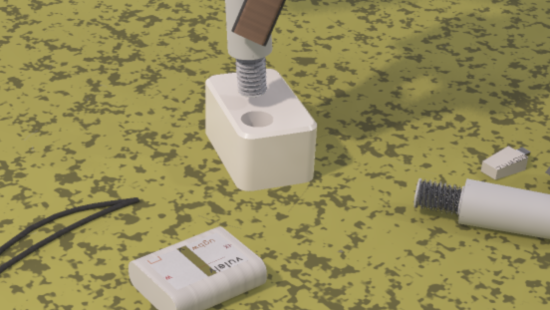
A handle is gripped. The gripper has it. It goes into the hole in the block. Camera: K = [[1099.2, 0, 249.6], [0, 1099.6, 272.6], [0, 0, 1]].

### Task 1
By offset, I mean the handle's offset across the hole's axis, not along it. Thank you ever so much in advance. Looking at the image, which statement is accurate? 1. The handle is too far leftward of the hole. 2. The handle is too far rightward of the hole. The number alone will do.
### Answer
1
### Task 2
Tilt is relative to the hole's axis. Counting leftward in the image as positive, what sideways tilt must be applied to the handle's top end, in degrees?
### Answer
-5°
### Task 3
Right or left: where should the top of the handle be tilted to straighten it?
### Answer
right
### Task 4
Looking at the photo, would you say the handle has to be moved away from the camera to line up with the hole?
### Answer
No
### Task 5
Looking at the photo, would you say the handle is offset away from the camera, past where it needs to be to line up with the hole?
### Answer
Yes
